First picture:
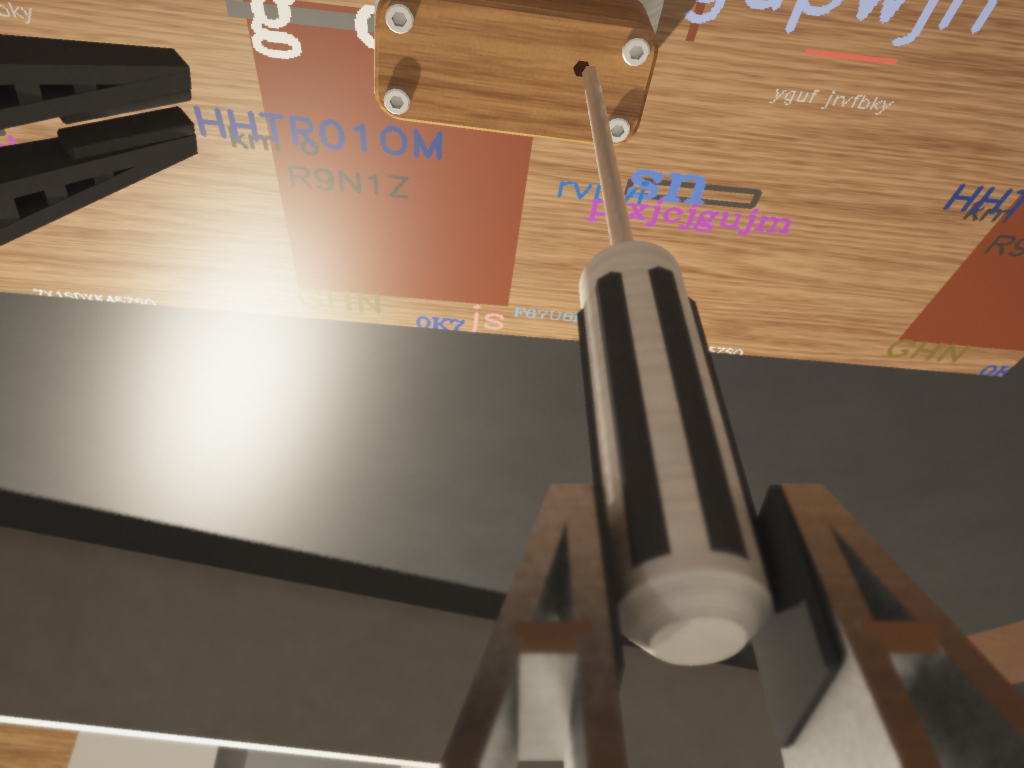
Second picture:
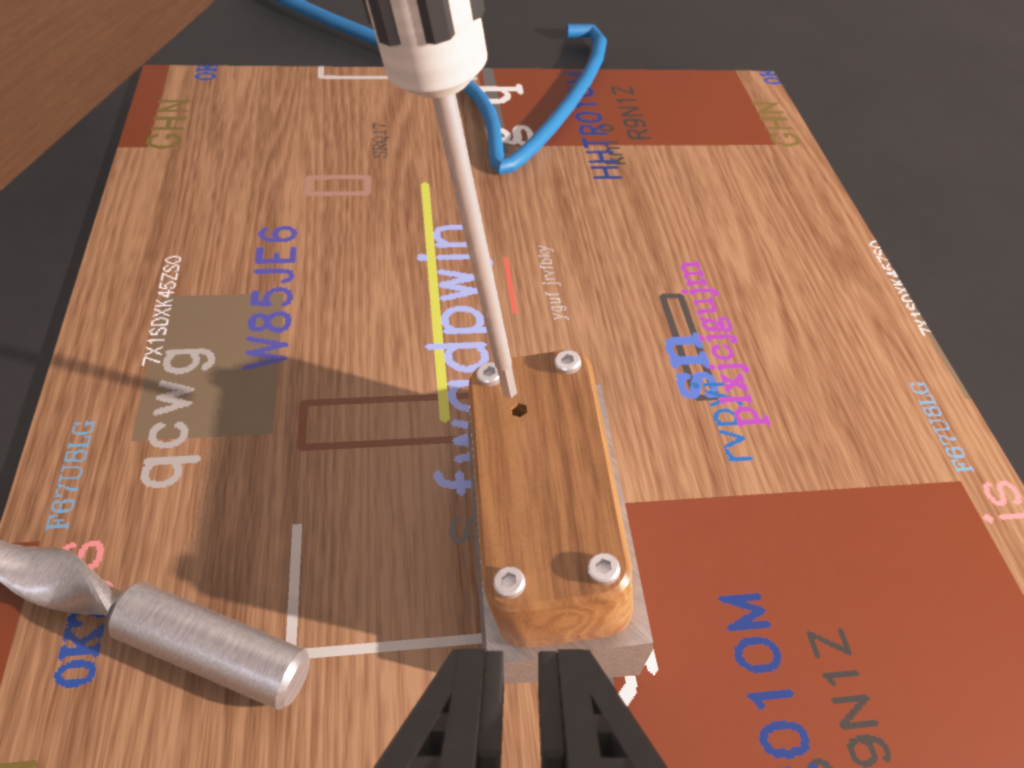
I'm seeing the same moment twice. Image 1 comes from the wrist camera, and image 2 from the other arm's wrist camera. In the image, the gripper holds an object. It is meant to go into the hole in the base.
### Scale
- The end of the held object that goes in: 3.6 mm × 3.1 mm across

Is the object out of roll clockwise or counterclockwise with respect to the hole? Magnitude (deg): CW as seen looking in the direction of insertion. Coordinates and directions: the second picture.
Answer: 8° counterclockwise

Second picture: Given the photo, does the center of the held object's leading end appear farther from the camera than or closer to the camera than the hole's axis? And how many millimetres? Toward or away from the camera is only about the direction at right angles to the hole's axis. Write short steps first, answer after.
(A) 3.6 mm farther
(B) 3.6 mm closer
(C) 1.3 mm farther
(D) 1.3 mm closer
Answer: The second picture: tip at (509, 392), hole at (519, 410)
The first picture: tip at (590, 72), hole at (581, 68)
Let g be the gap along the axis, d the offset away from the second picture's camera, and s the offset to the right in the second picture
s ≈ -1.3 mm
In the second picture it looks 4.3 mm out along the axis: 0.6 g + 0.8 d = 4.3
In the first picture it looks 1.6 mm across the axis (right is positive): 0.96 d - 0.28 s = 1.6
Solving: g = 5.4 mm, d = 1.3 mm
=> C

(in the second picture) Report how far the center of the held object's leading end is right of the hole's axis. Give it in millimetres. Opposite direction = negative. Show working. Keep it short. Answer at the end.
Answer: Tip at (509, 392), hole at (519, 410)
Gap along the axis ≈ 5.3 mm
Pushed straight in, it lands at (512, 406)
Its miss has a component of 5.7 px left
Scale that way ≈ 4.4 px/mm
Offset = 5.7 / 4.4 = 1.3 mm
=> -1.3
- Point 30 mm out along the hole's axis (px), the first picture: (591, 127)
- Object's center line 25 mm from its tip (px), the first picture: (599, 121)
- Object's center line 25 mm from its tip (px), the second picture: (492, 316)
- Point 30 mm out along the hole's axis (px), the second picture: (500, 320)
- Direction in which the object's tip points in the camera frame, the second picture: [0.13, 0.61, 0.78]
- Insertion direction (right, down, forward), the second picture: [0.13, 0.61, 0.78]
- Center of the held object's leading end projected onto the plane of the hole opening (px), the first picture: (588, 63)

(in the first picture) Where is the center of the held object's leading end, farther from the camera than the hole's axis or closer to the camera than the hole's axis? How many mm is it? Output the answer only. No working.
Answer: 0.8 mm closer
